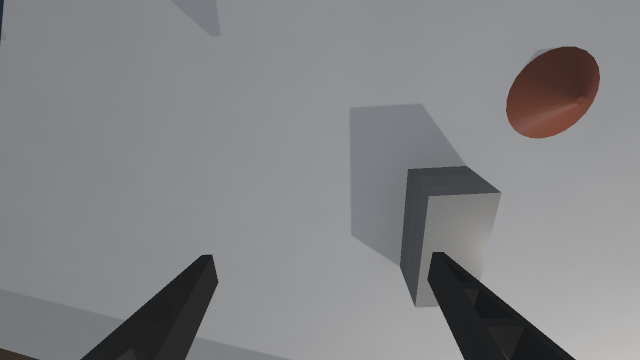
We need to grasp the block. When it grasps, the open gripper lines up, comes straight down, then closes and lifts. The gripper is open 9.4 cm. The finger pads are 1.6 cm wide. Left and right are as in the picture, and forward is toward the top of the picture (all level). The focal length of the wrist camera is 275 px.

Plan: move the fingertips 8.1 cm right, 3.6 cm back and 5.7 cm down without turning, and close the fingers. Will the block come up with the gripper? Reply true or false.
true

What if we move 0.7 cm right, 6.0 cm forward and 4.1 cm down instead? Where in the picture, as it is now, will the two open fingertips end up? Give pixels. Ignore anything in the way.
[238, 111] and [433, 108]

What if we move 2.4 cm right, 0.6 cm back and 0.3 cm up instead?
[270, 284] and [484, 281]
